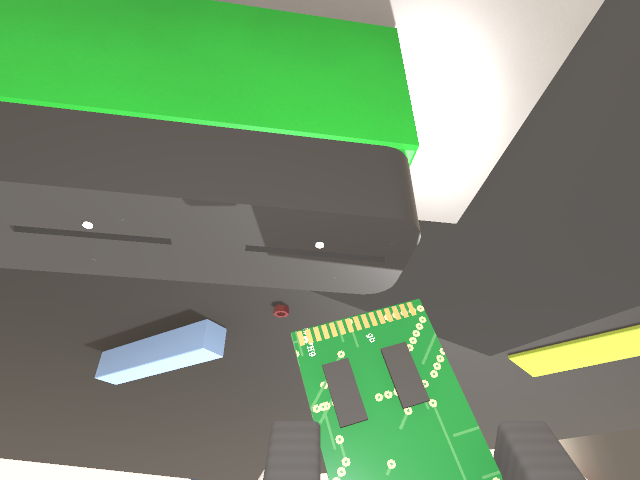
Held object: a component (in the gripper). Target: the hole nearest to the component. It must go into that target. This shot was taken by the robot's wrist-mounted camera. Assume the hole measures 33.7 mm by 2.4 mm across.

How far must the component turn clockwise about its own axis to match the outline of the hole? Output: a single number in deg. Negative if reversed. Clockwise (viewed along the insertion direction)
9
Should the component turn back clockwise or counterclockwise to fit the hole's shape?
clockwise
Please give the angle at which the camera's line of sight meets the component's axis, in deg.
67
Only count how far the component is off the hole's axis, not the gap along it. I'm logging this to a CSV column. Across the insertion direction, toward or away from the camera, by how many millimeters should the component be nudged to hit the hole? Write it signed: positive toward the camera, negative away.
12.4
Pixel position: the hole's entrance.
[317, 253]
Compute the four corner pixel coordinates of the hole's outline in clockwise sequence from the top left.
[245, 245], [387, 257], [385, 262], [245, 250]
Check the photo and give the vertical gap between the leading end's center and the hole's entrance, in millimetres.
10.2
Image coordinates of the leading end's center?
[356, 316]
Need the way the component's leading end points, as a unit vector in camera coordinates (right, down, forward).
[-0.27, -0.79, 0.55]
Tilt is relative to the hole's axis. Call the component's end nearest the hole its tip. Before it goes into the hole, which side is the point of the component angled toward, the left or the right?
It's angled toward the left.
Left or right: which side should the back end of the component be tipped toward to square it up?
Left
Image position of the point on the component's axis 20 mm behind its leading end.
[385, 396]
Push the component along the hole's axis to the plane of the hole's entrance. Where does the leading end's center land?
[354, 279]
